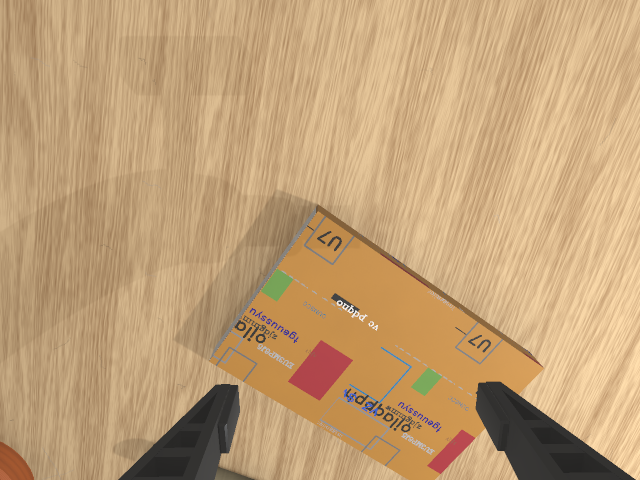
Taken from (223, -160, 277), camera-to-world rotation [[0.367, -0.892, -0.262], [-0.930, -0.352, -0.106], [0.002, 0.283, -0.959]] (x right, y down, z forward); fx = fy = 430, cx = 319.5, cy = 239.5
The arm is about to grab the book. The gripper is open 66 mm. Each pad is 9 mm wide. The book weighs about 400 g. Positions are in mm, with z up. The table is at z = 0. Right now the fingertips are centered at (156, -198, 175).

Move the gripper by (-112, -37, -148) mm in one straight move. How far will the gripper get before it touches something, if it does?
All the way
